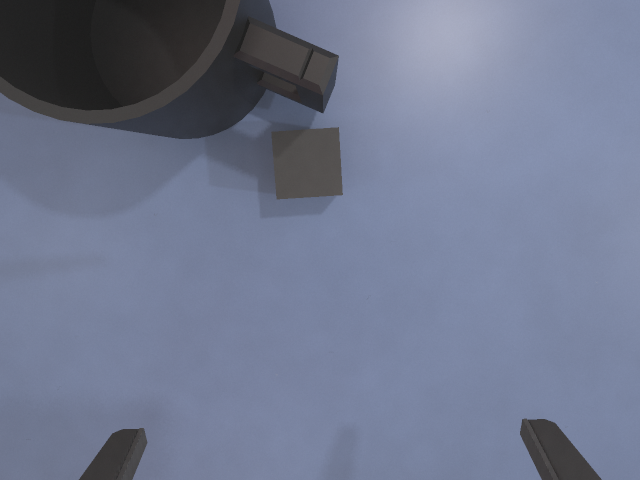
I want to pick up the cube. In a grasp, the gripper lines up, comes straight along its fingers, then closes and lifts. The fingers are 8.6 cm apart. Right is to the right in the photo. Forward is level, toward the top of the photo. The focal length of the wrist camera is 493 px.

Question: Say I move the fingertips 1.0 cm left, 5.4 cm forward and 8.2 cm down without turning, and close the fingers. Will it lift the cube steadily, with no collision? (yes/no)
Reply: no

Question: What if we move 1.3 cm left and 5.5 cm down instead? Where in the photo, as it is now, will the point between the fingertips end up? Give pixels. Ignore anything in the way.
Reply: [291, 342]

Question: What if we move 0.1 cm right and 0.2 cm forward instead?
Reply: [337, 420]

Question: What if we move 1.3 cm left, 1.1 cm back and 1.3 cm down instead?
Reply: [283, 442]

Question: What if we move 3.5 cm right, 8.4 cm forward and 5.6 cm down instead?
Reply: [442, 86]
